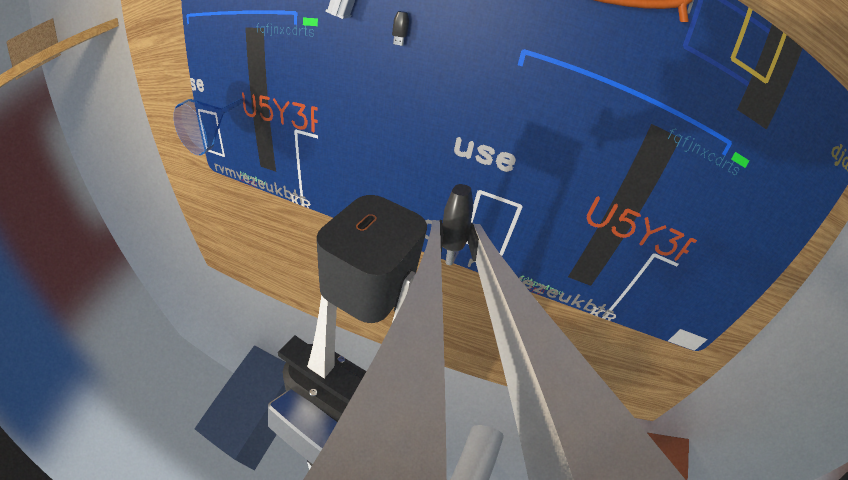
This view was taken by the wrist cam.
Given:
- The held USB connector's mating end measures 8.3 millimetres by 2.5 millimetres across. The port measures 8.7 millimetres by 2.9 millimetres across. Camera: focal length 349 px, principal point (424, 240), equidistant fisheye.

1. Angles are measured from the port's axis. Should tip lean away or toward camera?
away

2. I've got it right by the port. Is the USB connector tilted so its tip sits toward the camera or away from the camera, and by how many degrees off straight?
Tip toward the camera, 6.3°

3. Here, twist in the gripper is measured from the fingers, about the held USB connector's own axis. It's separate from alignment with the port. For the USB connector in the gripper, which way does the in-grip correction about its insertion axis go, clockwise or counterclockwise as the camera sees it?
counterclockwise

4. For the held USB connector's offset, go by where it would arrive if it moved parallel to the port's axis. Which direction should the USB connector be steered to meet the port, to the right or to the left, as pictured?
It should be steered to the left.

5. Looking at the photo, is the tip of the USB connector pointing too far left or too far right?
It's pointing too far right.

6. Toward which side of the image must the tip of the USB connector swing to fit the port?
Left

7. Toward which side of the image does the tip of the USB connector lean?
Right

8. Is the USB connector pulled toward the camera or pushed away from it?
pulled

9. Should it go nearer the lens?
No
